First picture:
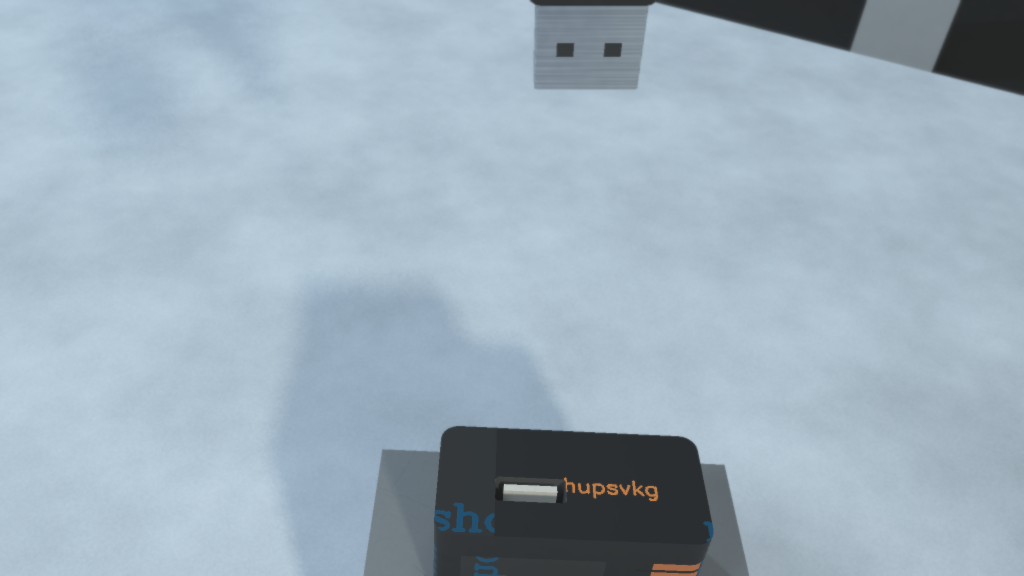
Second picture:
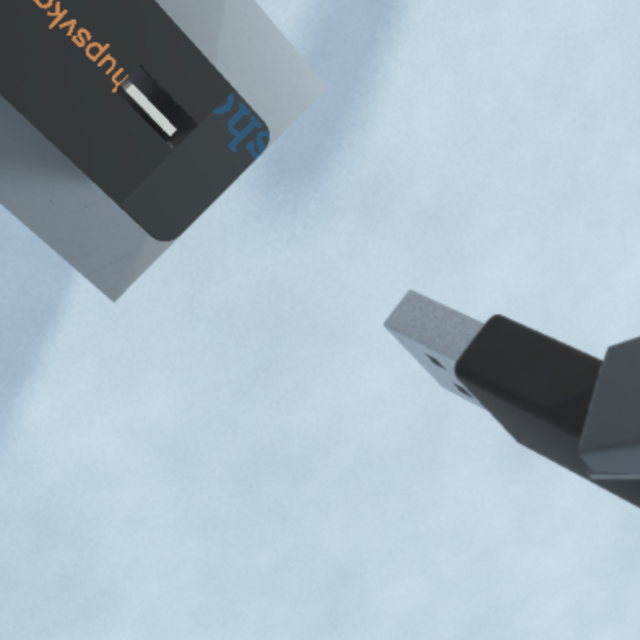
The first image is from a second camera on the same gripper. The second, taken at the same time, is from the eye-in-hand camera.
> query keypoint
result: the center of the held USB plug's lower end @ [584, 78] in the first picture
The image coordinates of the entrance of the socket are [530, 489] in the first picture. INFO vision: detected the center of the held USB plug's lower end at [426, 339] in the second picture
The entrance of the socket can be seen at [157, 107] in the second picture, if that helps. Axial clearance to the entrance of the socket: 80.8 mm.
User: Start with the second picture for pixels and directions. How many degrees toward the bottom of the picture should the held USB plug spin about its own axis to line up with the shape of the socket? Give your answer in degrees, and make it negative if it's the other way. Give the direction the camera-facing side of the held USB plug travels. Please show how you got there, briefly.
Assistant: Across its tip, its midline runs from [412, 357] to [439, 321]
Matched to the socket, that would run from [412, 357] to [440, 321]
So it's rolled about 1° toward the bottom of the picture
=> -1
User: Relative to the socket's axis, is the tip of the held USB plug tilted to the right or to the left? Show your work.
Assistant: Tip at [426, 339]
20 mm back along its center line: [565, 408]
If it were straight, that would be at [530, 433]
The difference has a component of 38.0 px to the right
At about 9.95 px/mm, that's 38.0 / 9.95 = 3.8 mm
Its rear end leans asin(3.8 / 20) = 11° that way, so its tip points to the left
=> Left
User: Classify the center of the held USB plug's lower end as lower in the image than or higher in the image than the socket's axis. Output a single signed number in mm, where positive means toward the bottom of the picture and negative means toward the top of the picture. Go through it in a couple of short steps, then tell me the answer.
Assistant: Tip at [426, 339], socket at [157, 107]
Gap along the axis ≈ 80.8 mm
Pushed straight in, it lands at [163, 101]
Its miss has a component of 5.1 px toward the top of the picture
Scale that way ≈ 6.92 px/mm
Offset = 5.1 / 6.92 = 0.7 mm
=> -0.7
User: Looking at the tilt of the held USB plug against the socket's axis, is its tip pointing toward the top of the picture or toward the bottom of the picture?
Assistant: Down
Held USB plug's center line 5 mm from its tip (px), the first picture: [587, 42]
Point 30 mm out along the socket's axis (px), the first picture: [545, 372]
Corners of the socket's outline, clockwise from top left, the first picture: [495, 476], [565, 479], [567, 503], [495, 500]
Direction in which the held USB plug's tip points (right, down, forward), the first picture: [0.00, 0.62, 0.78]
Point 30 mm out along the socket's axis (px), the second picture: [234, 178]
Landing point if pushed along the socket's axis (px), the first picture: [531, 495]
